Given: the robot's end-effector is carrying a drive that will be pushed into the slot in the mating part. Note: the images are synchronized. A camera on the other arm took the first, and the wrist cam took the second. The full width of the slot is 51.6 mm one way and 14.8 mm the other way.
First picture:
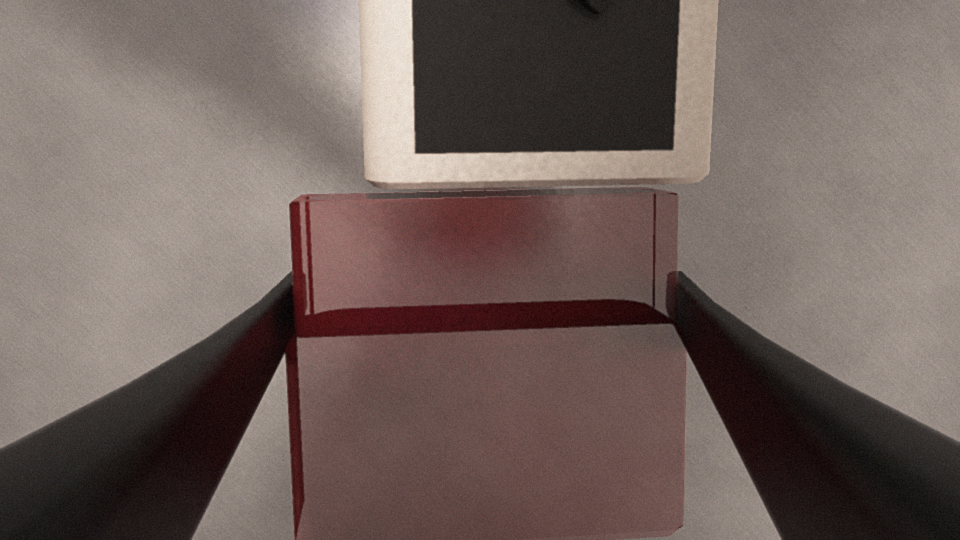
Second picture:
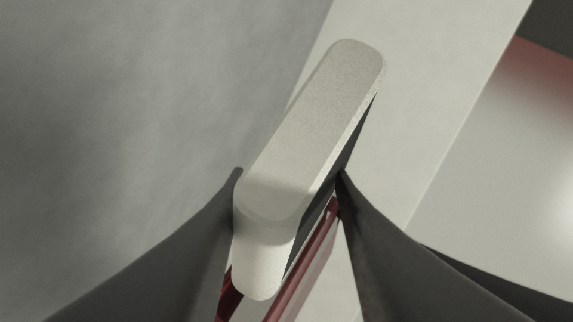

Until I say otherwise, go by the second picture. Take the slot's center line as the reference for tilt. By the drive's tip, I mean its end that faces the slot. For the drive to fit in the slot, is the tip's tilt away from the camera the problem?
Yes
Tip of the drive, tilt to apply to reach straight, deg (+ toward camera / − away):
2°
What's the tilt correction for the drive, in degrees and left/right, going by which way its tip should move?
5° right
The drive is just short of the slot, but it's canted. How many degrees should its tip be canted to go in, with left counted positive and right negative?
-5°
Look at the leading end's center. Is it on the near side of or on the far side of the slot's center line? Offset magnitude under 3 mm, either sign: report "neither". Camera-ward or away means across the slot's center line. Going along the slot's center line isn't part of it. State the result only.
Far side
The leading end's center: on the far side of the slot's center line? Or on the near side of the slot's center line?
Far side
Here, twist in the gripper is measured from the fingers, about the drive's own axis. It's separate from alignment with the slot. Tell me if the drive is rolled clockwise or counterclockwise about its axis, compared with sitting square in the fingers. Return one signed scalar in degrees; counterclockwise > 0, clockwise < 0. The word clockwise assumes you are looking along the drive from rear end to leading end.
-29
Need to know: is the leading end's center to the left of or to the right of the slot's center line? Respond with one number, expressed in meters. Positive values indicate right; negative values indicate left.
0.0039
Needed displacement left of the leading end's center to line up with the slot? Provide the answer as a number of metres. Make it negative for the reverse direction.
0.0039
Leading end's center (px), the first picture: [537, 180]
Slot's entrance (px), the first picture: [482, 193]
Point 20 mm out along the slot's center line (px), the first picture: [479, 55]
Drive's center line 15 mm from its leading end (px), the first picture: [538, 77]
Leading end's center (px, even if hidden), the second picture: [288, 223]
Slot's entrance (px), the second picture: [275, 248]
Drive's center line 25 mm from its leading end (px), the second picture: [298, 189]
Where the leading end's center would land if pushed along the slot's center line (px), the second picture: [288, 226]
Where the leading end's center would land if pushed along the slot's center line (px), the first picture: [537, 192]
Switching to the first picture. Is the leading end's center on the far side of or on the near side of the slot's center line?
Far side
